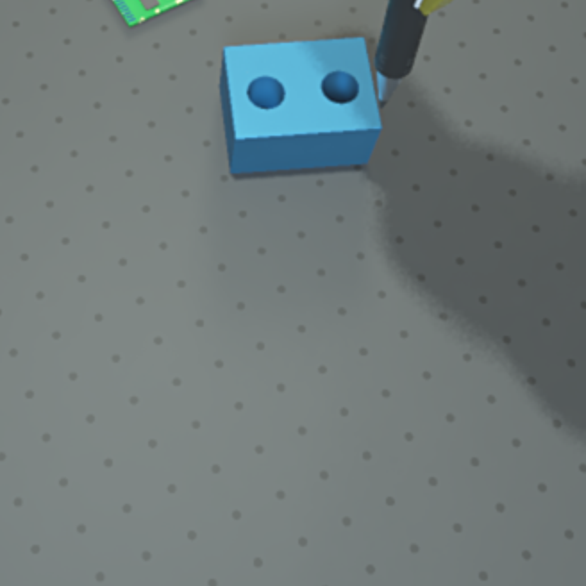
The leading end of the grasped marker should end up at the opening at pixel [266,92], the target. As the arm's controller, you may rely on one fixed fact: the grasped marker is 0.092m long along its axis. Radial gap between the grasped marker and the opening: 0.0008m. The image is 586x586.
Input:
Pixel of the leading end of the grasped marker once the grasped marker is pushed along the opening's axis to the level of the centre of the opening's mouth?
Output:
[375, 123]
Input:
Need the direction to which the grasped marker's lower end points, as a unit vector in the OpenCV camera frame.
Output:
[0.05, 0.46, 0.88]
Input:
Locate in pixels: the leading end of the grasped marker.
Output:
[381, 107]
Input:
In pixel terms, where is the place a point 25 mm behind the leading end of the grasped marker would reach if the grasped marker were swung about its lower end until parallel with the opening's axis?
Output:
[395, 71]
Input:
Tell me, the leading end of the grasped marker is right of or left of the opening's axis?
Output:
right
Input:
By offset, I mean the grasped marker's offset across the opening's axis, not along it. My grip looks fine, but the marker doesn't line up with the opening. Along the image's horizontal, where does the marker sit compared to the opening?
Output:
To the right of it.
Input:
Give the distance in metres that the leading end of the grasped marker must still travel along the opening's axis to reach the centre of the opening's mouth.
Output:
0.013 m
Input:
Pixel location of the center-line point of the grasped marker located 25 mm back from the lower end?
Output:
[391, 68]
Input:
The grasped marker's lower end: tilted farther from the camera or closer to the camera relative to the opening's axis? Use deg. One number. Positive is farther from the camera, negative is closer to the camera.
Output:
-2
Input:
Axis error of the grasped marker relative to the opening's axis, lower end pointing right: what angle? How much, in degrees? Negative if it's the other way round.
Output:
3
